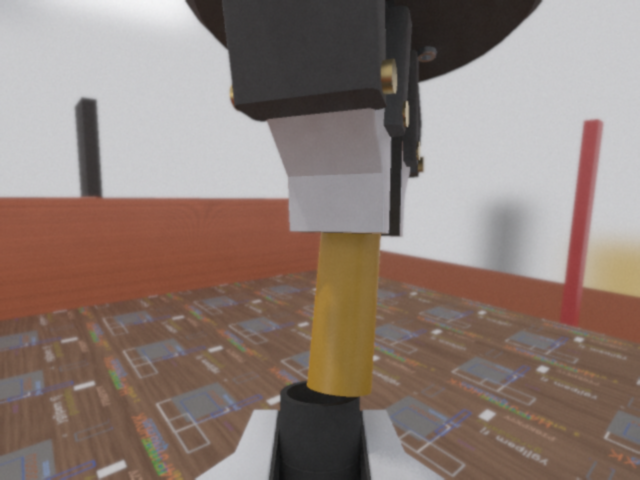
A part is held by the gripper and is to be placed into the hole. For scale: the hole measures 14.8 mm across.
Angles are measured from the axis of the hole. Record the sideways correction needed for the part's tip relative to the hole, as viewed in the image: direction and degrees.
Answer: Right, 5°

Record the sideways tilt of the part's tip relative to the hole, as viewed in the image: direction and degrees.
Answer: Left, 5°

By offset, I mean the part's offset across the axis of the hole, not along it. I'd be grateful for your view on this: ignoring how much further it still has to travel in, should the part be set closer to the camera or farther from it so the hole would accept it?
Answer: farther

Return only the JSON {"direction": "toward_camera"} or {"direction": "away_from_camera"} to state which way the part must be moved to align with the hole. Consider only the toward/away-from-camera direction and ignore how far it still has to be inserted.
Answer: {"direction": "away_from_camera"}

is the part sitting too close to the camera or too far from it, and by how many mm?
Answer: too close to the camera, 5.0 mm

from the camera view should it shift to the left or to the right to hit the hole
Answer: to the left

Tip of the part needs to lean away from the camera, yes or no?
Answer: Yes

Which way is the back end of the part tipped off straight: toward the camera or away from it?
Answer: The back end is tipped away from the camera.

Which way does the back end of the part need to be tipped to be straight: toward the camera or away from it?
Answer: The back end needs to be tipped toward the camera.
